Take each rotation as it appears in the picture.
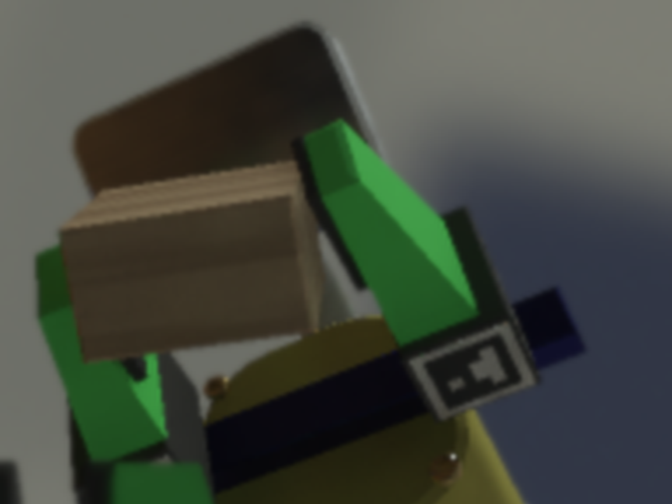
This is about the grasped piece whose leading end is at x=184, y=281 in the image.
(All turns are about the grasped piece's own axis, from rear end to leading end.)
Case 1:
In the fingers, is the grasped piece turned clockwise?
Yes
